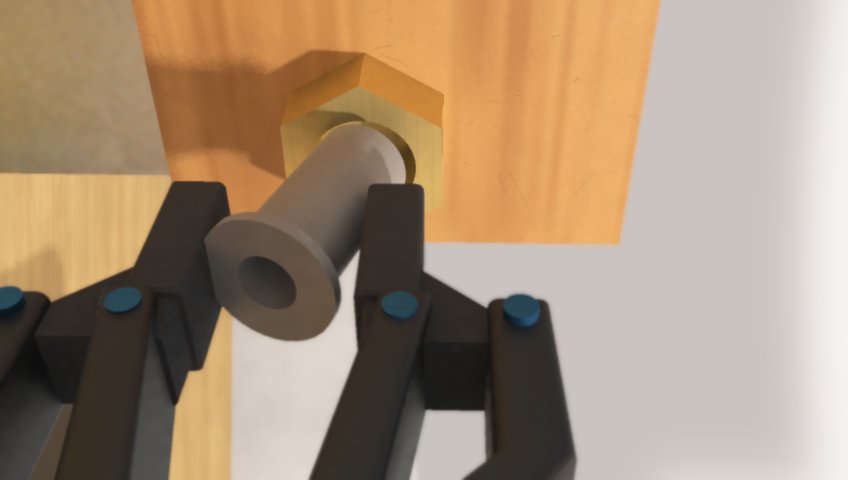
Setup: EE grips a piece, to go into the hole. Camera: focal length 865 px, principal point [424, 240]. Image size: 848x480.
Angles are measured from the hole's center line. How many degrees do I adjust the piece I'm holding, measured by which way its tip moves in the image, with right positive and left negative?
-19°
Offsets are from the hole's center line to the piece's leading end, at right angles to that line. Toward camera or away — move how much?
3 mm away from the camera.
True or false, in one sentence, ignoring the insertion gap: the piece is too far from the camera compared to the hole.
False, it is not too far from the camera.
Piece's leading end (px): [362, 165]
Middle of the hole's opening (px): [363, 167]
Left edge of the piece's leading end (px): [320, 150]
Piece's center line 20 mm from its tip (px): [310, 230]
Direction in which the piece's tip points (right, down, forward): [0.35, -0.56, 0.76]
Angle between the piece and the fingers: 19°
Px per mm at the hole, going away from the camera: 4.8
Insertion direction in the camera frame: [0.03, -0.61, 0.79]
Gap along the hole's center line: 4 mm
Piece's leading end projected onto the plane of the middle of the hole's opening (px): [364, 152]
